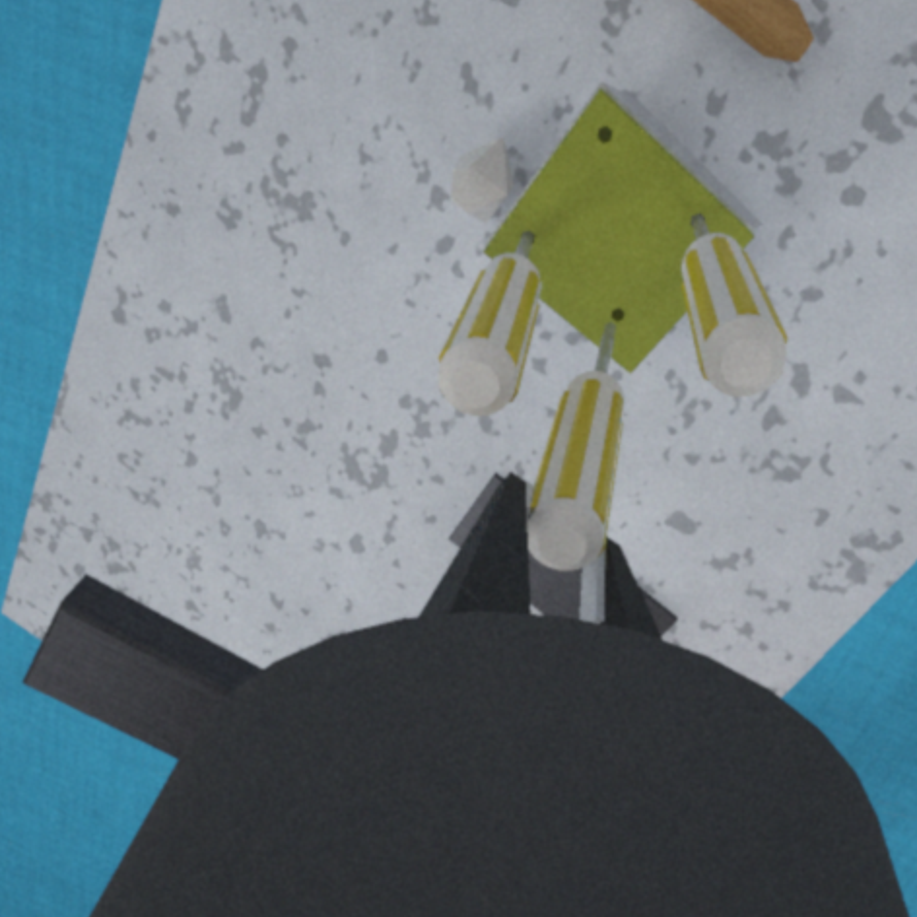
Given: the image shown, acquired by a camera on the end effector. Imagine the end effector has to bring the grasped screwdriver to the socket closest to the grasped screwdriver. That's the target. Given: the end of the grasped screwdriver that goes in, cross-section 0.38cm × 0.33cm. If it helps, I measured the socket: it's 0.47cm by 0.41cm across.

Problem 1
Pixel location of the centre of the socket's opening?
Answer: (618, 314)

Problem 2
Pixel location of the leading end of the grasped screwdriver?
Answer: (610, 327)

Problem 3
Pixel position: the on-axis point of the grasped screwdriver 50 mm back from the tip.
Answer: (596, 391)

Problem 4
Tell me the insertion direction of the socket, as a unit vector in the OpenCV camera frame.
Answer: [0.07, -0.58, 0.81]

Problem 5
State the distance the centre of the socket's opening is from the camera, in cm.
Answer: 29.1 cm

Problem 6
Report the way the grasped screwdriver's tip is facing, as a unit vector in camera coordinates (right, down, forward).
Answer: [0.14, -0.59, 0.80]

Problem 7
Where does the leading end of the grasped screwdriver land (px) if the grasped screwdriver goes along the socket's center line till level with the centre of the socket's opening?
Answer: (610, 313)

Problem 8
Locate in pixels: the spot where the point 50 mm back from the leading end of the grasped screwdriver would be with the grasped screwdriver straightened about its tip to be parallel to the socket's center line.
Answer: (609, 389)

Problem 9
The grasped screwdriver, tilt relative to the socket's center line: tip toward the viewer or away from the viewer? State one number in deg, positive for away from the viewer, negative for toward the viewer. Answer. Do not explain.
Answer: -0.9

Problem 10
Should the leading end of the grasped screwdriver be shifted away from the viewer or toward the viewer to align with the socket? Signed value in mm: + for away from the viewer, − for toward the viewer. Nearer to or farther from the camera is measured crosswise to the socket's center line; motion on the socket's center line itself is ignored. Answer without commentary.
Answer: +0.4

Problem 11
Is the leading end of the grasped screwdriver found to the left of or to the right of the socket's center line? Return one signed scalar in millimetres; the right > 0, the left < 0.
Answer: -2.3

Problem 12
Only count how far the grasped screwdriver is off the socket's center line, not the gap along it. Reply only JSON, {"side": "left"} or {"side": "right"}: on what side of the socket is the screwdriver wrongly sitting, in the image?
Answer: {"side": "left"}

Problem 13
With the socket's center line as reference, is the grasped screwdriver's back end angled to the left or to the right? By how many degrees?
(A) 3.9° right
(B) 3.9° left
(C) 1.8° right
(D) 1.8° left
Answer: B

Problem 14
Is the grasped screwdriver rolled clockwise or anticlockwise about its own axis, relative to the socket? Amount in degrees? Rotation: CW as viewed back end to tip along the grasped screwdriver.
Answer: Hard to tell from this view: somewhere between 23.0° clockwise and 15.0° anticlockwise. A closer look or another angle would help.
